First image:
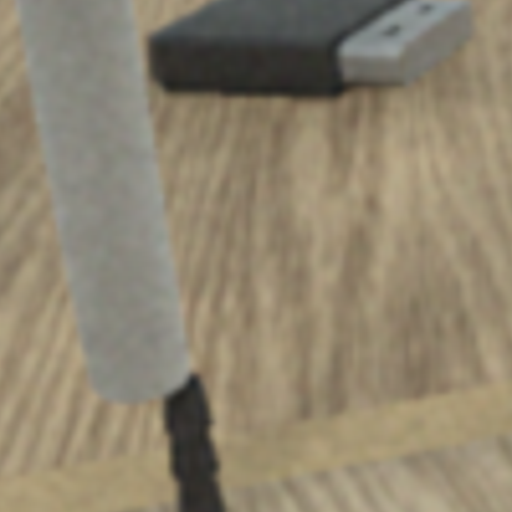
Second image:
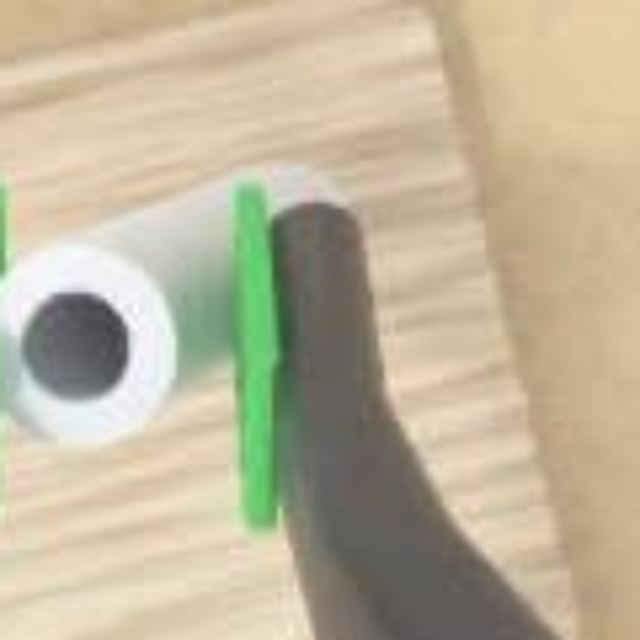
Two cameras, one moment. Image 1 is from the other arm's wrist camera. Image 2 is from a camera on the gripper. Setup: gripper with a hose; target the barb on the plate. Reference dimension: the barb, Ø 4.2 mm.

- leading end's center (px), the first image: (140, 377)
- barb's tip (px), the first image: (181, 380)
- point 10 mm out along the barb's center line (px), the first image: (164, 265)
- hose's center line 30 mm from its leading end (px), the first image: (78, 29)
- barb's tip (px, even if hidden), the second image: (280, 294)
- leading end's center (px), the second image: (280, 236)
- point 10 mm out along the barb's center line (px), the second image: (272, 315)
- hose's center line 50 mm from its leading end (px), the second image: (87, 340)
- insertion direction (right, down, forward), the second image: [0.10, 0.00, 0.99]
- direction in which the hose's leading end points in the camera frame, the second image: [0.22, 0.01, 0.98]
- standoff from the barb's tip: 0.6 mm
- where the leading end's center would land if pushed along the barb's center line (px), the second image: (281, 235)
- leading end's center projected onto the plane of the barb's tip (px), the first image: (141, 384)
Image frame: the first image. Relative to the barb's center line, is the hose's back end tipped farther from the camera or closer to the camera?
closer
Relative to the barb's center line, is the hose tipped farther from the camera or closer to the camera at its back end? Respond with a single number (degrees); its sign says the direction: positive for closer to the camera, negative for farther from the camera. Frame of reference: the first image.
7
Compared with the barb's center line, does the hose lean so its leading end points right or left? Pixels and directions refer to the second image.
right
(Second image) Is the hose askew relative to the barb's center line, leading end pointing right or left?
right
